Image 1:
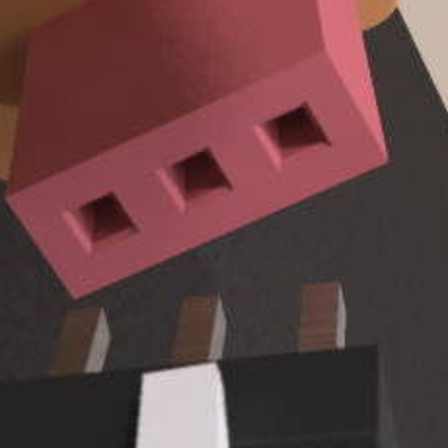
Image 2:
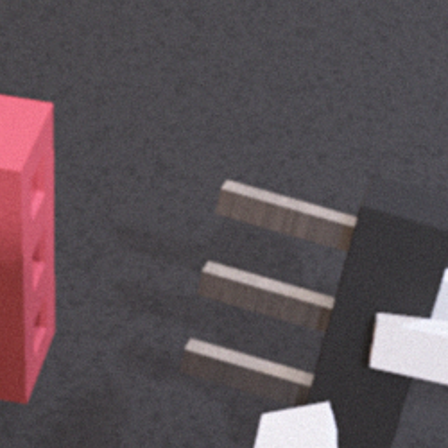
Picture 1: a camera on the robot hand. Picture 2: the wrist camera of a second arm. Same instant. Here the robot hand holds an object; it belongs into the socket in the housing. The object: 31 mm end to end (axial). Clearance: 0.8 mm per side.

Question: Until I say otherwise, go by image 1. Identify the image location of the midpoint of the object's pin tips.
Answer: (205, 311)
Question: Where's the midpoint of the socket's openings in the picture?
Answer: (194, 180)
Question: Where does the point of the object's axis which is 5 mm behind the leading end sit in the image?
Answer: (200, 339)
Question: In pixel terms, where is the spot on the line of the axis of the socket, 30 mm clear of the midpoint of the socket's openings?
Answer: (198, 348)
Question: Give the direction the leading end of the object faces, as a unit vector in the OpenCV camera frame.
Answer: [0.15, -0.40, 0.91]
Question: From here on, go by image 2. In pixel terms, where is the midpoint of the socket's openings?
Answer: (39, 259)
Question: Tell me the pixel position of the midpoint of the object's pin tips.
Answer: (202, 277)
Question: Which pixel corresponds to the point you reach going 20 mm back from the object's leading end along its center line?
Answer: (344, 319)
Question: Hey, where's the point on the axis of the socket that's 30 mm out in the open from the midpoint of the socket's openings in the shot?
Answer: (258, 294)
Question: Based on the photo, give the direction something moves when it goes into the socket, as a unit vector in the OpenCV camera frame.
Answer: [-0.99, -0.16, 0.03]
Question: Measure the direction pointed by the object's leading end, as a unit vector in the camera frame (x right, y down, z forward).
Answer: [-0.96, -0.28, 0.06]
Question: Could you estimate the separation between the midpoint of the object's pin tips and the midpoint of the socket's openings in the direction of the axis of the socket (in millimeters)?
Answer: 22.1 mm
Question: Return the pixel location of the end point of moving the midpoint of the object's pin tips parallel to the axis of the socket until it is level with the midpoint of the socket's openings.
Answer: (42, 251)
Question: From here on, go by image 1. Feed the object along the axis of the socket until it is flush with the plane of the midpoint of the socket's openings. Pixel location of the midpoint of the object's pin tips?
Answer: (201, 191)
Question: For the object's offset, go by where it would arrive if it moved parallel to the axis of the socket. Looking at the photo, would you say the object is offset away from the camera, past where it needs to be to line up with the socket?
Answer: Yes
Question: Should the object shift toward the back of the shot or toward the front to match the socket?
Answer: Toward the front
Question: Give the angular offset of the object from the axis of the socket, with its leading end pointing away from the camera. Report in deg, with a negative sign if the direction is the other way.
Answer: 4
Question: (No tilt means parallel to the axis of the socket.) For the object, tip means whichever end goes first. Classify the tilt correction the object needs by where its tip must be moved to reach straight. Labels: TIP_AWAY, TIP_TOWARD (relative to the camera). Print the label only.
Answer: TIP_TOWARD
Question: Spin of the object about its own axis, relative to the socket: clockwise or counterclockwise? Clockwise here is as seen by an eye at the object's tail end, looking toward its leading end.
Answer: Clockwise
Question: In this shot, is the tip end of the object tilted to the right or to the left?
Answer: It's tilted to the right.
